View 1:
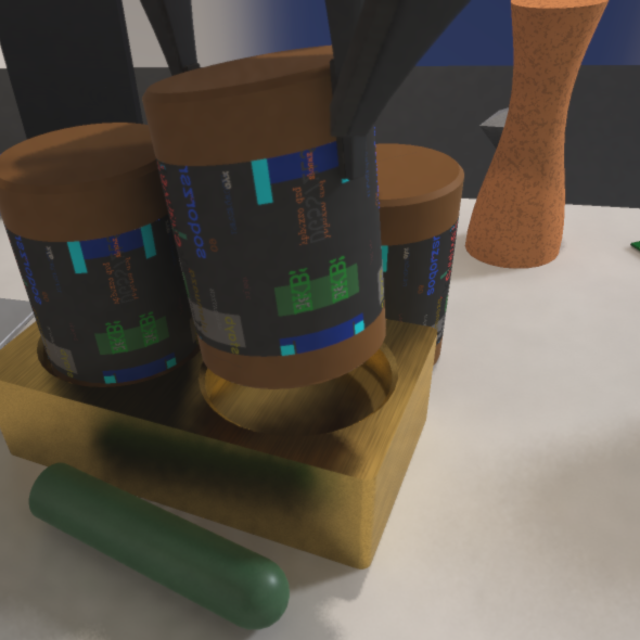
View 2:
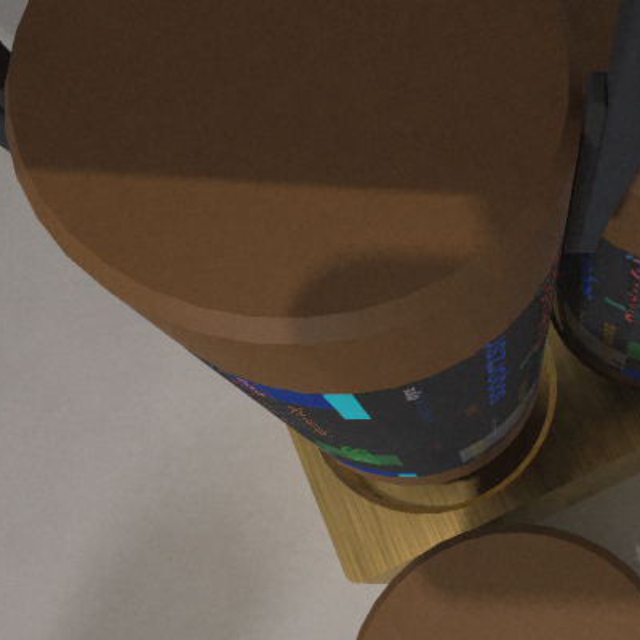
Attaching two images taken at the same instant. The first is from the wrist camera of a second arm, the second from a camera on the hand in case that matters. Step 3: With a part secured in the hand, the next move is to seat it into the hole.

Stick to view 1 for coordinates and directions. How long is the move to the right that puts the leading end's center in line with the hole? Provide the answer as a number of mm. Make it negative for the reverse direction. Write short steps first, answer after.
Leading end at (292, 341), hole at (296, 368)
Gap along the axis ≈ 12.6 mm
Pushed straight in, it lands at (293, 370)
Its miss has a component of 3.2 px to the left
Scale that way ≈ 2.74 px/mm
Offset = 3.2 / 2.74 = 1.2 mm
Answer: 1.2
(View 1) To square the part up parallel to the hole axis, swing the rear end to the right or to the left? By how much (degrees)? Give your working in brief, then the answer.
Leading end at (292, 341)
50 mm back along its center line: (272, 202)
If it were straight, that would be at (287, 206)
The difference has a component of 14.8 px to the left
At about 3.25 px/mm, that's 14.8 / 3.25 = 4.6 mm
Its rear end leans asin(4.6 / 50) = 5° that way, so its leading end points to the right
Answer: 5 degrees right
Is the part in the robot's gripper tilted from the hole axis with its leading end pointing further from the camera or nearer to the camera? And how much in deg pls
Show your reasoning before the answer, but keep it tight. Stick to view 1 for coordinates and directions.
Leading end at (292, 341)
50 mm back along its center line: (272, 202)
If it were straight, that would be at (287, 206)
The difference has a component of 7.0 px further from the camera
At about 1.32 px/mm, that's 7.0 / 1.32 = 5.3 mm
Its rear end leans asin(5.3 / 50) = 6° that way, so its leading end points nearer to the camera
Answer: 6 degrees nearer
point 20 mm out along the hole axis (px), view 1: (295, 322)
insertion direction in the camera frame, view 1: [0.09, 0.77, 0.63]
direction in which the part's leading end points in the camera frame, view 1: [0.17, 0.83, 0.53]
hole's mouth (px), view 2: (430, 388)
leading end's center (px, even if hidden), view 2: (418, 366)
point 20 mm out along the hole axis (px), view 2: (409, 361)
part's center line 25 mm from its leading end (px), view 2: (401, 323)
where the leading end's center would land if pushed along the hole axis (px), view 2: (431, 383)
